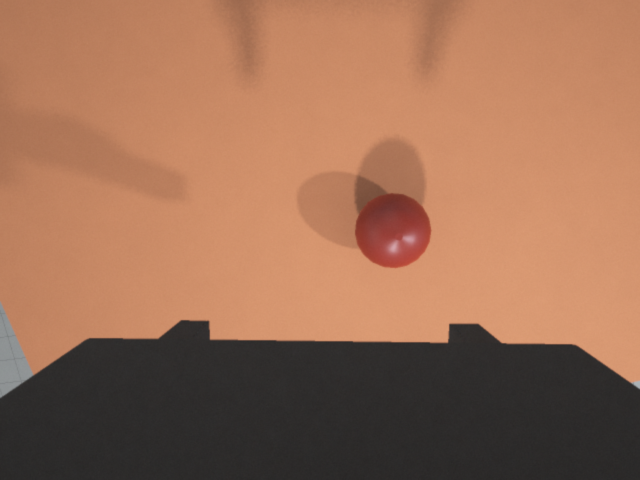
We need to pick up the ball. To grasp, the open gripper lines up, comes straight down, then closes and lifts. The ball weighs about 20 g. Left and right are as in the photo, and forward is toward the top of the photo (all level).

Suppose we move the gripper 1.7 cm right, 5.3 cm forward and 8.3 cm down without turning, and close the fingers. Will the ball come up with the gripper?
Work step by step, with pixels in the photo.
Open fingertips: (284, 176) and (437, 177)
Their height above the table: 2.1 cm
Way in: clear.
Between the pads: nothing. They close 0.3 cm to the side of it.
Answer: No.

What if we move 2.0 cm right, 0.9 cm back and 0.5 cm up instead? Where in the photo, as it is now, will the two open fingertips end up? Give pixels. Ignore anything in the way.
(266, 370) and (513, 373)

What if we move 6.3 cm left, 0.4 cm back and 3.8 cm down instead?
(96, 309) and (276, 311)

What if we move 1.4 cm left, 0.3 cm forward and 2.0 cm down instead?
(189, 306) and (394, 309)

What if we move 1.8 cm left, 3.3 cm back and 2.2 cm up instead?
(132, 472) and (401, 478)

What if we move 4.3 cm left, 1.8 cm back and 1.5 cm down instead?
(113, 363) and (319, 366)

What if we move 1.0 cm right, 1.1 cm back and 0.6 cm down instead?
(243, 360) and (468, 363)

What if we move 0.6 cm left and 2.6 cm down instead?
(214, 310) and (412, 312)
